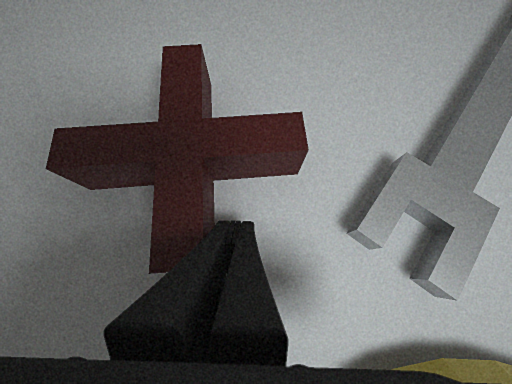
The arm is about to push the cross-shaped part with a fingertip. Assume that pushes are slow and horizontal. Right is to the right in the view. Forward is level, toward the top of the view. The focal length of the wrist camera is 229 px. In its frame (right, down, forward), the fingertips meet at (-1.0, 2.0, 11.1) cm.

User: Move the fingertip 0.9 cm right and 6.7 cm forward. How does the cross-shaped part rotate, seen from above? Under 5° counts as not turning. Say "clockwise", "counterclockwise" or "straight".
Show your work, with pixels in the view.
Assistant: The push goes from (236, 233) to (254, 117).
In the view, it goes mostly up.
The center of mass is at (188, 153).
The push's line passes right of the center of mass.
Pushing up, right of the center of mass, turns it counterclockwise.
Answer: counterclockwise

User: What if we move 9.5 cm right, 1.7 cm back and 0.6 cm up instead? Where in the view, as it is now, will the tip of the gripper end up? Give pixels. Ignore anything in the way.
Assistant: (451, 270)

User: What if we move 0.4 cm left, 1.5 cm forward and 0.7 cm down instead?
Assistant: (230, 206)
